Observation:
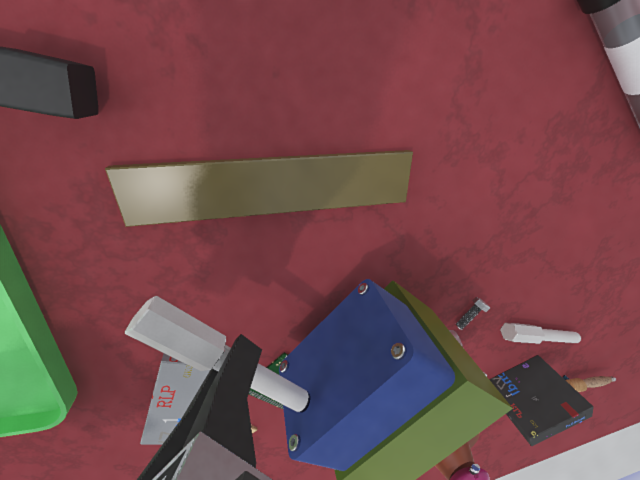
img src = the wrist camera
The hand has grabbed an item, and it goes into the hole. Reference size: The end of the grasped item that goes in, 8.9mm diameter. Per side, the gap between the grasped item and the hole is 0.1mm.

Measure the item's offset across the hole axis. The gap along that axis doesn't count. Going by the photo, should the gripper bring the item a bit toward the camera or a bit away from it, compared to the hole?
A bit away from the camera, 5.5 mm.

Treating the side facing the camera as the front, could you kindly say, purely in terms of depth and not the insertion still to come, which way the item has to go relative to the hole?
Toward the back

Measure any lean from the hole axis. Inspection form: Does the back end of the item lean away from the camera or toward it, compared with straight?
The back end leans 2° toward the camera.

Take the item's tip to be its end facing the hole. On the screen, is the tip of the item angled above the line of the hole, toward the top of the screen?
No

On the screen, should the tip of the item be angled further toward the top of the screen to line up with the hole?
Yes

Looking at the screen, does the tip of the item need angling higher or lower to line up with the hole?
Higher
